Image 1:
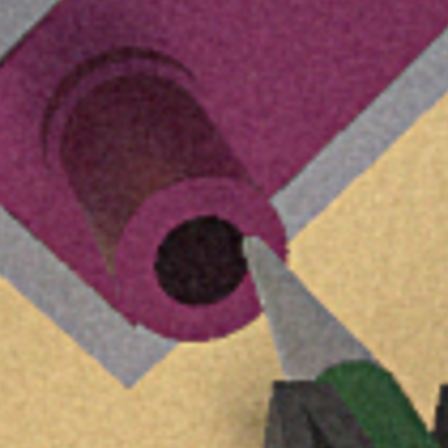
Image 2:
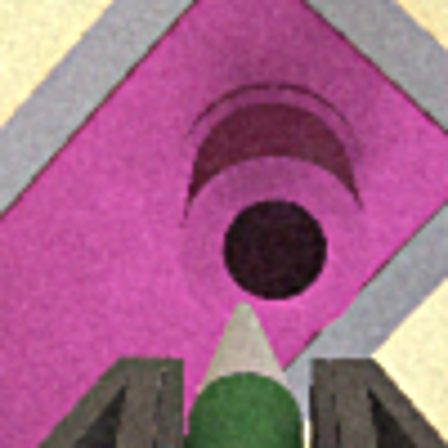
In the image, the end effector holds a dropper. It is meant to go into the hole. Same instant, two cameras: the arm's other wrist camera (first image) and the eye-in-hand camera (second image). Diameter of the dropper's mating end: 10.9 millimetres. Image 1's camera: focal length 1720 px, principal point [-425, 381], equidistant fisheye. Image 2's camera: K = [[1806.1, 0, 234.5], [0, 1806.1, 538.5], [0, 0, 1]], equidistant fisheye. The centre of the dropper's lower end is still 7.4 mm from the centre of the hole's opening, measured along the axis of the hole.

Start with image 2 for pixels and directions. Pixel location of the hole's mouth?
[274, 250]
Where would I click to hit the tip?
[243, 312]
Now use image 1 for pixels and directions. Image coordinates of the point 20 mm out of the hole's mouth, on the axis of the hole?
[242, 332]
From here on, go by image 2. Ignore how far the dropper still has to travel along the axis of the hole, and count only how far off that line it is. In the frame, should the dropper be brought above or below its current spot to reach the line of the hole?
Above
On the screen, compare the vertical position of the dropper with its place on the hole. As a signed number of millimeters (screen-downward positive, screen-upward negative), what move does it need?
-5.7 mm
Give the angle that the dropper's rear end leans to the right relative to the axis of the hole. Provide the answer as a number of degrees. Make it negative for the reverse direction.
+1
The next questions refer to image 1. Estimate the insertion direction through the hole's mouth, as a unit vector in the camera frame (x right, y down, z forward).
[0.09, -0.47, 0.88]
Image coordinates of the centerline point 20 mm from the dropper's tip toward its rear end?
[295, 316]
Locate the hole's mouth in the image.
[202, 261]
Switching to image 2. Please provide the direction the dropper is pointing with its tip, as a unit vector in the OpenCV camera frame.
[0.00, -0.39, 0.92]
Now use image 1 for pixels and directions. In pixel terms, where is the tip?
[251, 243]
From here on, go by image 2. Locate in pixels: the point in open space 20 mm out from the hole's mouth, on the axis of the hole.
[276, 293]
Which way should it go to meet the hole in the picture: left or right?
Right
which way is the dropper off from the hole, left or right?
left
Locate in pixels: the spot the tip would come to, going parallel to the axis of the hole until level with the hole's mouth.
[243, 295]
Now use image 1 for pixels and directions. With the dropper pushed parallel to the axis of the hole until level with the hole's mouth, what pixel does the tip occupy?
[235, 220]
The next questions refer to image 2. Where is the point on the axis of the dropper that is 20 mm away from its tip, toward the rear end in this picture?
[244, 362]
